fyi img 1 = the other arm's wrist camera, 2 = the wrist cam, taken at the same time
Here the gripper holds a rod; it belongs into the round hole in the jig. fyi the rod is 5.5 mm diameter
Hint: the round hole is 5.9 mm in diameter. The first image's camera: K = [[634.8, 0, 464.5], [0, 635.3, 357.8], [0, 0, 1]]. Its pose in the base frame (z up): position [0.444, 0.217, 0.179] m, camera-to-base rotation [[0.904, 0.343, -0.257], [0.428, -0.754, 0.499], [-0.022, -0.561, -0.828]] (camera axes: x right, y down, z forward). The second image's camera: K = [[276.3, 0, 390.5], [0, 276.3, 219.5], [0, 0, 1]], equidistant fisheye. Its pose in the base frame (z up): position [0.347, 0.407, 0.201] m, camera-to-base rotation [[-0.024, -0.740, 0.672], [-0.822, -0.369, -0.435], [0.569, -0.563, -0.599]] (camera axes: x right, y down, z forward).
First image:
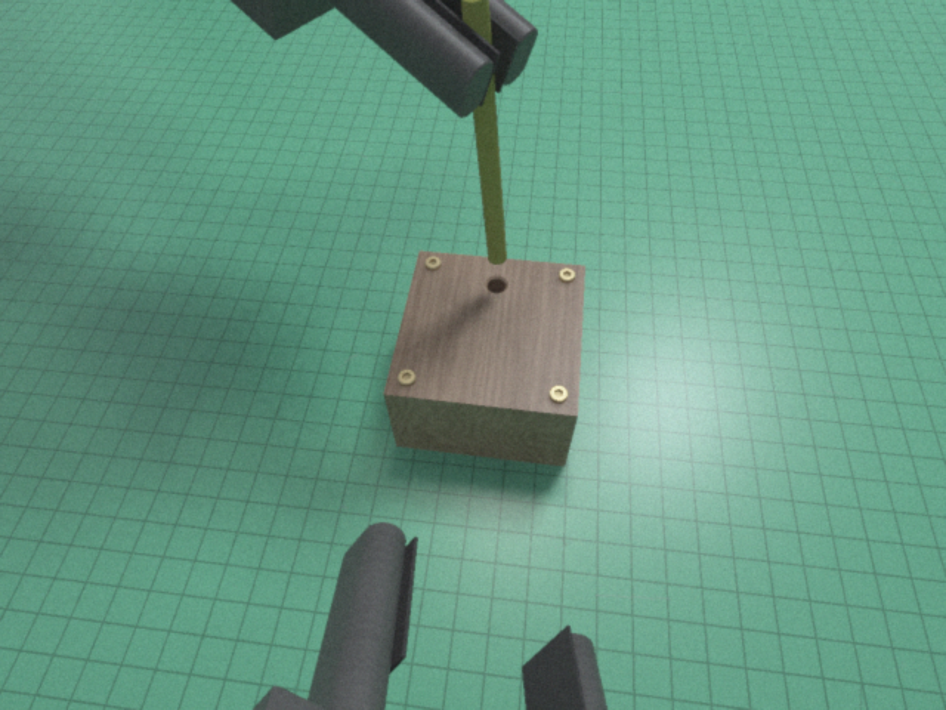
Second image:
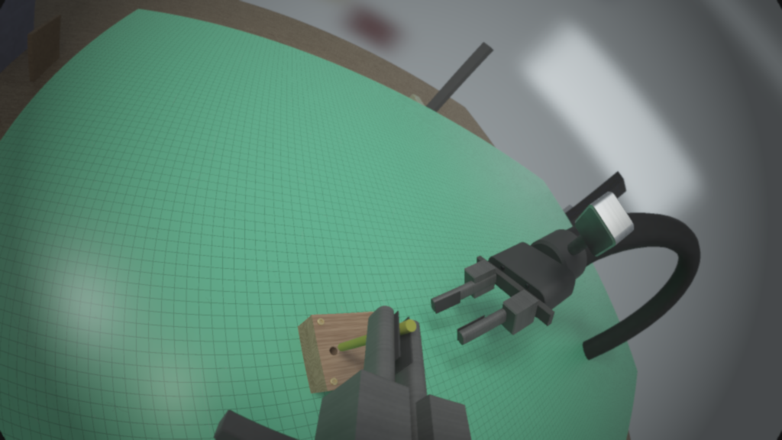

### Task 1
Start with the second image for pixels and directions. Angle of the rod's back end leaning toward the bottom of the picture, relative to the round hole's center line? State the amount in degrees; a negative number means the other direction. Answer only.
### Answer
4
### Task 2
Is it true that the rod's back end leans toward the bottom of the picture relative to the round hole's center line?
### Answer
yes
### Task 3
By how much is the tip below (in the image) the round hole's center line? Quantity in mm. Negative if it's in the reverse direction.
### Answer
0.0
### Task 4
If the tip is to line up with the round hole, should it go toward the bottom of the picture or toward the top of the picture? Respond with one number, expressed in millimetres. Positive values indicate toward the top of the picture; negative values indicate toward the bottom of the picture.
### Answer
0.0
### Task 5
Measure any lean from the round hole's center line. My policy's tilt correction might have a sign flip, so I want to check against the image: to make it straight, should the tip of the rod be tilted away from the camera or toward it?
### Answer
The tip should be tilted toward the camera.
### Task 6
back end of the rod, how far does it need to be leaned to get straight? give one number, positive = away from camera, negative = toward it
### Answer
+4°
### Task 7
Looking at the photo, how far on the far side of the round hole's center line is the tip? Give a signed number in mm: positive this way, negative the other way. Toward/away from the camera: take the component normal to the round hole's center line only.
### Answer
0.0
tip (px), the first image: (497, 258)
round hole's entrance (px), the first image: (496, 284)
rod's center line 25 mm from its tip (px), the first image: (491, 186)
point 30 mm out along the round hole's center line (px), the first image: (498, 210)
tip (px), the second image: (341, 347)
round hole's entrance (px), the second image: (334, 350)
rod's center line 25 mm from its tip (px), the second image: (360, 342)
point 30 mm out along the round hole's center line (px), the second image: (355, 340)
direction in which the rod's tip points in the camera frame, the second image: [-0.55, 0.49, 0.67]
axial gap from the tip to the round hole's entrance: 11.7 mm
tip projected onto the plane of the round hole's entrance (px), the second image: (334, 350)
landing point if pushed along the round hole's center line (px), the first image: (496, 284)
